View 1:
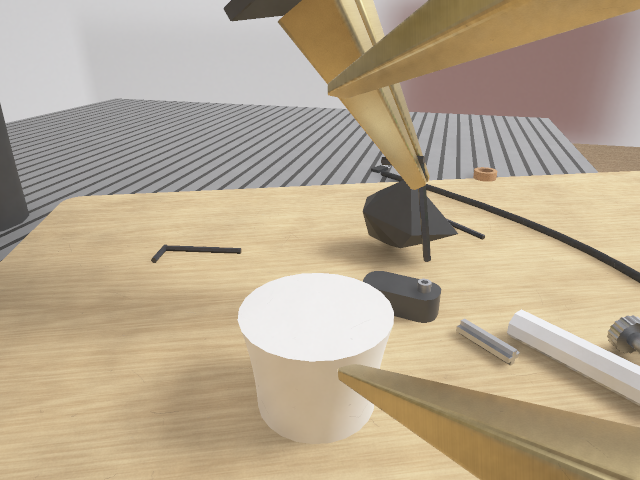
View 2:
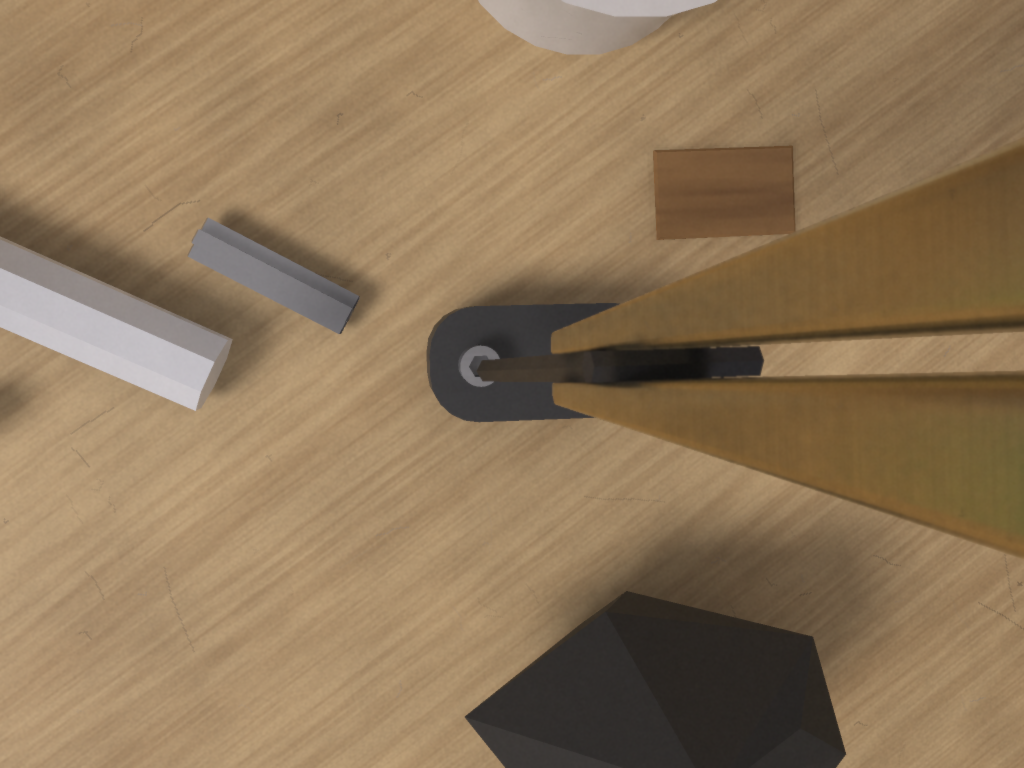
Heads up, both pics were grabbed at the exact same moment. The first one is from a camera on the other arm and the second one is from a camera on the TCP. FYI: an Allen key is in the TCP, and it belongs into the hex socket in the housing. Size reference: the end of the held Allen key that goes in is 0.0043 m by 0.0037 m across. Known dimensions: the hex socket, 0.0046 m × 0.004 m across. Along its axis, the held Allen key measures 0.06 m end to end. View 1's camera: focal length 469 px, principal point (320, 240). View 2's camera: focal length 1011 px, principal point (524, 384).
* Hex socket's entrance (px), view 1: (424, 282)
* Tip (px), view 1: (427, 260)
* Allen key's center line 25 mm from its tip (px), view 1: (424, 219)
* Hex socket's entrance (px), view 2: (480, 366)
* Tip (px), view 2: (488, 370)
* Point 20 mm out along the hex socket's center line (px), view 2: (491, 372)
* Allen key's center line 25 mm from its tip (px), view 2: (527, 369)
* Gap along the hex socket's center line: 13.9 mm
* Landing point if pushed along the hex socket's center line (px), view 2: (480, 366)
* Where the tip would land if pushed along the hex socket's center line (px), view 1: (424, 282)
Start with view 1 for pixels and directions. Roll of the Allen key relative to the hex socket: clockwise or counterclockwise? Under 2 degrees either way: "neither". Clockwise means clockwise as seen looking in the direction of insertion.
neither
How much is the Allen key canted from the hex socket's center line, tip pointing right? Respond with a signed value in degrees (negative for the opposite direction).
9
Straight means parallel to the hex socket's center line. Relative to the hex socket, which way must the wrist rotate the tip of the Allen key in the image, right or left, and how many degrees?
Left, 9 degrees
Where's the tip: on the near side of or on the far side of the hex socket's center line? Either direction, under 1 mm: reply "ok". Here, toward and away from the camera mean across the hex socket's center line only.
ok
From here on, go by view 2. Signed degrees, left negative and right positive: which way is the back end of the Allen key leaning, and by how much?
+8°
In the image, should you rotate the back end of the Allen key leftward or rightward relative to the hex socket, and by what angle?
Leftward, 8°
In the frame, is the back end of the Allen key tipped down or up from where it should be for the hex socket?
up
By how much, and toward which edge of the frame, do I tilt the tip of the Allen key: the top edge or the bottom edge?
4° toward the top edge
